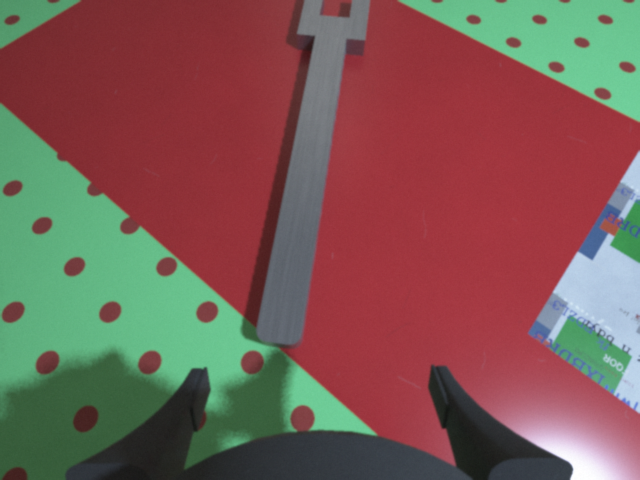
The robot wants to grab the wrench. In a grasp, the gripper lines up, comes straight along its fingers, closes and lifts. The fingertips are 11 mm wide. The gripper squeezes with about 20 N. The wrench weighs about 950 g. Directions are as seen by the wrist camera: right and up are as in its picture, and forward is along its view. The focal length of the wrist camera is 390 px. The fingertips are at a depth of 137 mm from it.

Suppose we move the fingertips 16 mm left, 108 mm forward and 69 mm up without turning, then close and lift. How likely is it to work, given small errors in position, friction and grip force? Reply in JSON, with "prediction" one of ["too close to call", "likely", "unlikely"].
{"prediction": "too close to call"}

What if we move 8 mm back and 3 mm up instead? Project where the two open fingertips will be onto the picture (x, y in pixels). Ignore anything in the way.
[202, 376] and [436, 374]

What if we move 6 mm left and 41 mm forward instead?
[221, 346] and [390, 344]

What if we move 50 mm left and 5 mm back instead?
[54, 383] and [284, 381]

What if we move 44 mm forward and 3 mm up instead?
[236, 338] and [402, 336]
